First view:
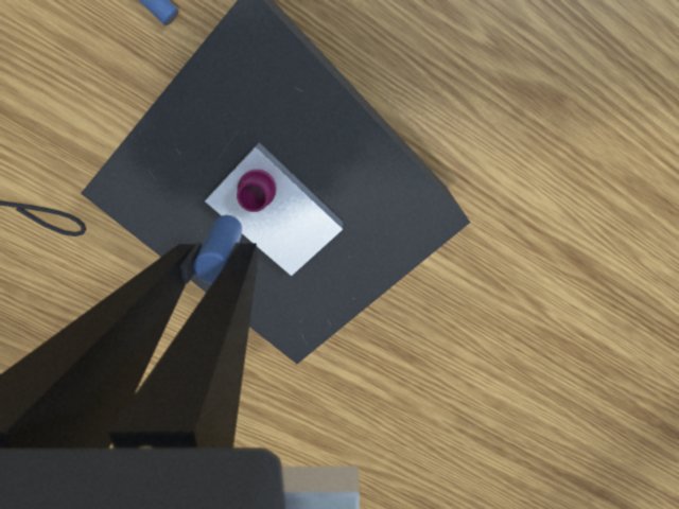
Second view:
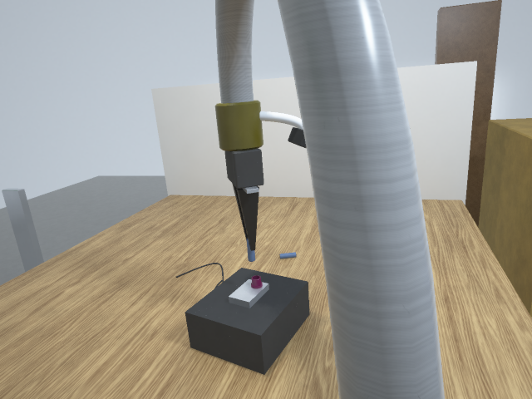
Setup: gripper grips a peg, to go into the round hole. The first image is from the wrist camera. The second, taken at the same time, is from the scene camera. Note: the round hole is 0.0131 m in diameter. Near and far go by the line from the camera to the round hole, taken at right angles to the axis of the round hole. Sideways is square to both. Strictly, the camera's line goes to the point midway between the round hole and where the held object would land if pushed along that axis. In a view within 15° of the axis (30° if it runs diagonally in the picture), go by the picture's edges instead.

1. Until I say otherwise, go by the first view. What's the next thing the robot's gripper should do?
Tilt the peg's back end 3 degrees to the left and 3 degrees away from the viewer, pivoting on its tip. Shift the peg 3 mm to the right and 6 mm toward the viewer. Then slide it straight in.
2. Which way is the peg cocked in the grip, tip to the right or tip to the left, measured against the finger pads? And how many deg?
Left, 4 degrees
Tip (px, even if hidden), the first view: [228, 227]
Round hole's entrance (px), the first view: [252, 197]
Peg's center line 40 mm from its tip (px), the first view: [211, 269]
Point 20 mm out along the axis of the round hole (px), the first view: [245, 211]
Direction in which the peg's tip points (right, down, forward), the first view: [-0.06, -0.41, 0.91]
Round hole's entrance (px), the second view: [256, 277]
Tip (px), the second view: [251, 260]
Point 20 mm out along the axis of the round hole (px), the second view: [255, 266]
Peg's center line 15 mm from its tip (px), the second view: [251, 252]
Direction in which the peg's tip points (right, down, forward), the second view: [0.05, 0.94, 0.35]
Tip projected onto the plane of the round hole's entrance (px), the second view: [253, 276]
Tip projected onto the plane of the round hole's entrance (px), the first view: [241, 204]
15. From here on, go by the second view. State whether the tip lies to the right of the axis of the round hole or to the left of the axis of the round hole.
Left
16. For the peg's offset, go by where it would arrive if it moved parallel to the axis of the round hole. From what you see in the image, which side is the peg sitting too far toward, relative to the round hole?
The left
